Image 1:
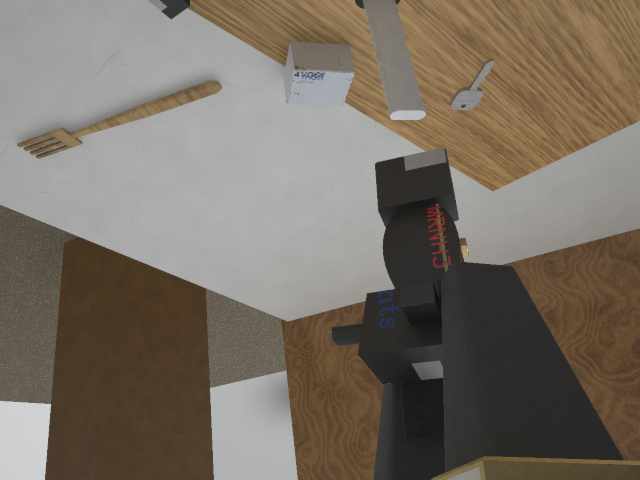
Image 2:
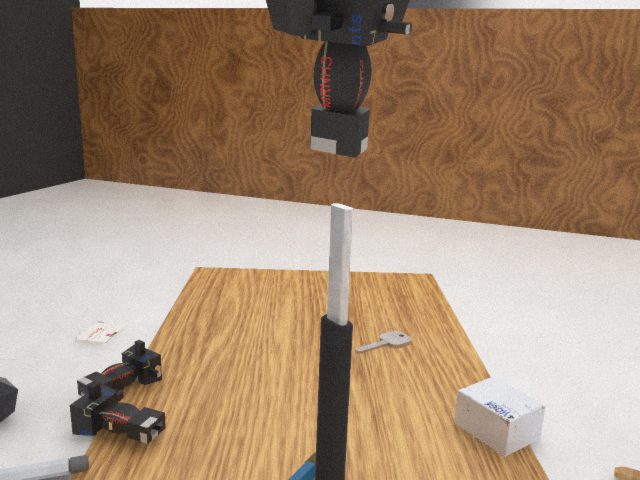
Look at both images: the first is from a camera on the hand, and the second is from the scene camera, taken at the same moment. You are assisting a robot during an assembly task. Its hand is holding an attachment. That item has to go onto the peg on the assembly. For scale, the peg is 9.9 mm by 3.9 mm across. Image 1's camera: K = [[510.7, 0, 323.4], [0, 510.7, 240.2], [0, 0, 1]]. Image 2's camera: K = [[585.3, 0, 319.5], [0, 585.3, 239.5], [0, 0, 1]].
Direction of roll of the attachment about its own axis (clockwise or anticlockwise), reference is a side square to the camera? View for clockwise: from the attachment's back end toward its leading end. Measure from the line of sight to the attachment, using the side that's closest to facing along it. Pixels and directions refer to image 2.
clockwise
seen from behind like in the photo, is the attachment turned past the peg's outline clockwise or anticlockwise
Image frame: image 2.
anticlockwise
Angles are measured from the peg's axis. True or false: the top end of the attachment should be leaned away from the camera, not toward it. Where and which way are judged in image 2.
True
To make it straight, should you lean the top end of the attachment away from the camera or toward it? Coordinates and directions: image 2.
away
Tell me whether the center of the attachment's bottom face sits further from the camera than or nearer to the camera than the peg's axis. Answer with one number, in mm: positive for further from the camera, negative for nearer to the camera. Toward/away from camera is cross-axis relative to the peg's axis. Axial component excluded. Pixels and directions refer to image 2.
-8.7
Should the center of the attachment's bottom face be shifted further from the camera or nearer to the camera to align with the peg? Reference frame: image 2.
further
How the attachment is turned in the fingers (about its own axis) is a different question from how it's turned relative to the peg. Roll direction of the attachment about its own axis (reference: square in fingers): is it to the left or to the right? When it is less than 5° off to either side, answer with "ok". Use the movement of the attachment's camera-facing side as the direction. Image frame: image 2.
right
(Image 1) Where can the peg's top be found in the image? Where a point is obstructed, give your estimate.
(407, 115)
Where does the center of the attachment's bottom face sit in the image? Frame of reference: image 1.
(413, 168)
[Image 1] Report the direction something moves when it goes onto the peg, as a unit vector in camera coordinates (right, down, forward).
[-0.14, -0.90, 0.41]
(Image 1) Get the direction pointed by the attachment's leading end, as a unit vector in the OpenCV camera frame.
[0.00, -0.84, 0.54]
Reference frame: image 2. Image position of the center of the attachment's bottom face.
(338, 149)
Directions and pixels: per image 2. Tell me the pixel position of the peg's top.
(342, 206)
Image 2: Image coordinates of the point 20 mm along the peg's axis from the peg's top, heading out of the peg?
(344, 149)
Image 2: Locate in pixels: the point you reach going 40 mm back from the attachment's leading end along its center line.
(345, 19)
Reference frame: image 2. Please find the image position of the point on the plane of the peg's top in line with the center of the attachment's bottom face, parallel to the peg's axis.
(336, 212)
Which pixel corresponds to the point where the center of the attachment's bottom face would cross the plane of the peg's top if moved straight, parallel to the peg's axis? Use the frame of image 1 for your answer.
(395, 97)
